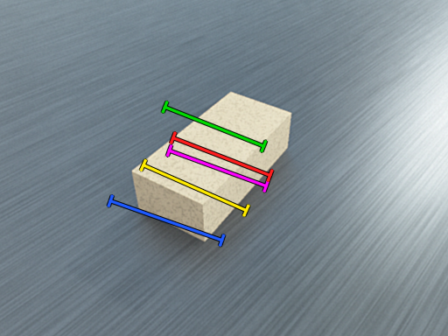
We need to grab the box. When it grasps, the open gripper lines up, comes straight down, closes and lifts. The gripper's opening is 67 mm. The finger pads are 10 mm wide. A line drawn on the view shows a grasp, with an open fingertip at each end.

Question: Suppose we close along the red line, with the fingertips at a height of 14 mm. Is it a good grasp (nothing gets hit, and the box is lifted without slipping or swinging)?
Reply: Yes.
